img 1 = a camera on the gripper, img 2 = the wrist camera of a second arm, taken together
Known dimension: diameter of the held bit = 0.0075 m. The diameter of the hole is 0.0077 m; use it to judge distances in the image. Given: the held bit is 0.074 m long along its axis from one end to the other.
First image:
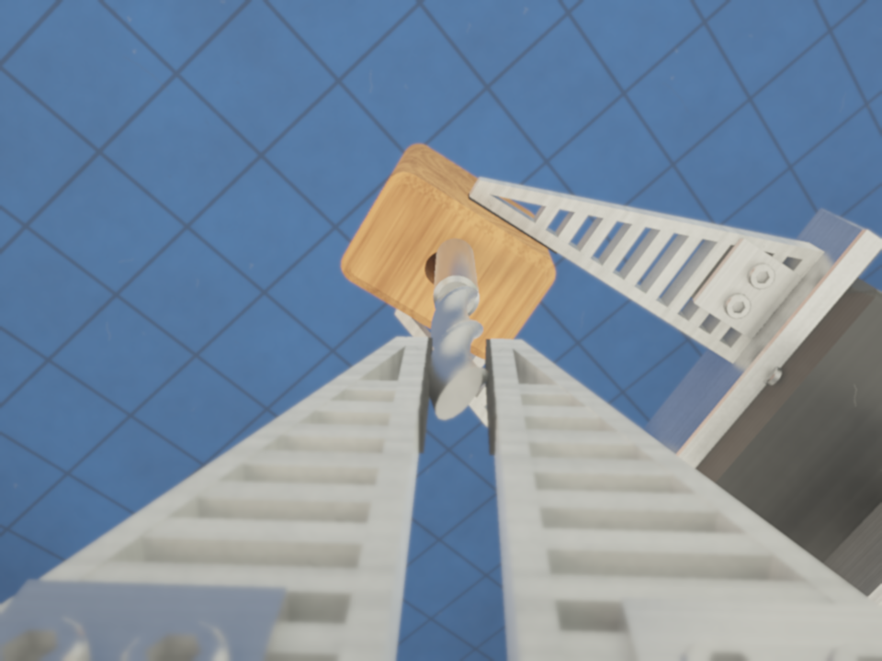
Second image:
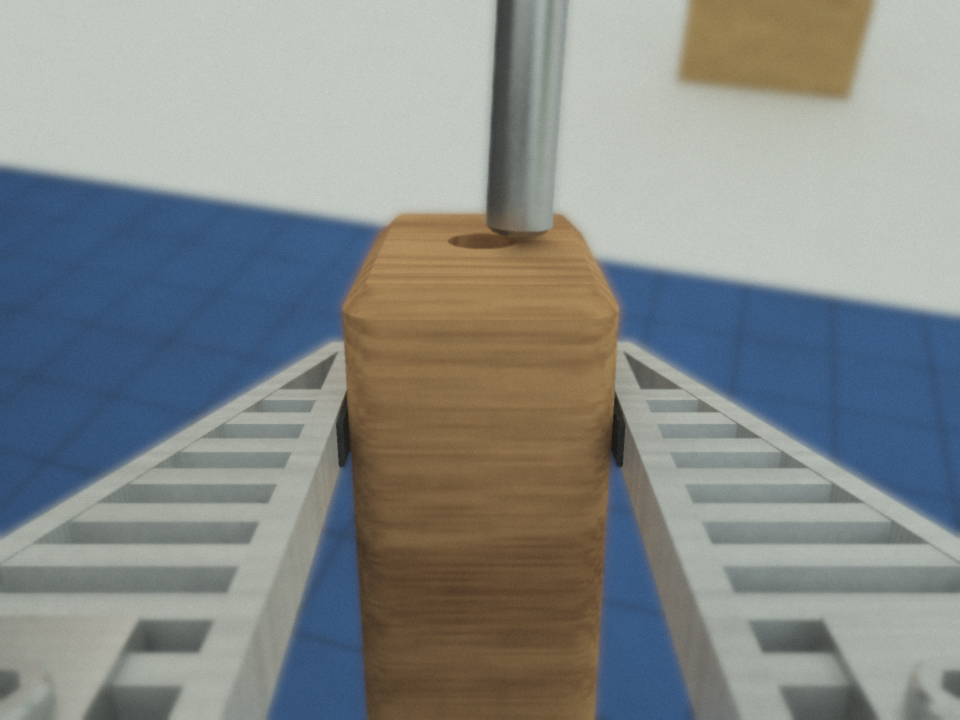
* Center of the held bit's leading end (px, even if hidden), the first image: [455, 255]
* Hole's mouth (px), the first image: [443, 269]
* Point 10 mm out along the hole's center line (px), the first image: [441, 283]
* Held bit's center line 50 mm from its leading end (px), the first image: [457, 330]
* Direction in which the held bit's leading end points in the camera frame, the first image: [0.01, -0.31, 0.95]
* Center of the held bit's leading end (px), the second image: [518, 231]
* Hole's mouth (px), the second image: [482, 241]
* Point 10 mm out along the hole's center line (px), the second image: [482, 148]
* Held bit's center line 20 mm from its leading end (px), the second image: [530, 36]
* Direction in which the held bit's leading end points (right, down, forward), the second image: [-0.05, 0.93, 0.36]
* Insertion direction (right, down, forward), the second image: [0.00, 0.93, 0.36]
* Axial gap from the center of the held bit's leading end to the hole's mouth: 1.2 mm
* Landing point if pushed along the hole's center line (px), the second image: [517, 241]
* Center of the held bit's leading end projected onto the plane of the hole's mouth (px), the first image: [455, 254]
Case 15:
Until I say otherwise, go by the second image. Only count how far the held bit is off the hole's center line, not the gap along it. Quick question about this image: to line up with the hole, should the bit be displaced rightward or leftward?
It should be displaced leftward.
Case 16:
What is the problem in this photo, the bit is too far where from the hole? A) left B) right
B
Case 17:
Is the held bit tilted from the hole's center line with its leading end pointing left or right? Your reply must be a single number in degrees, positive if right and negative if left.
-2.7
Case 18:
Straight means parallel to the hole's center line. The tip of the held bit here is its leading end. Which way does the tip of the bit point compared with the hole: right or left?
Left
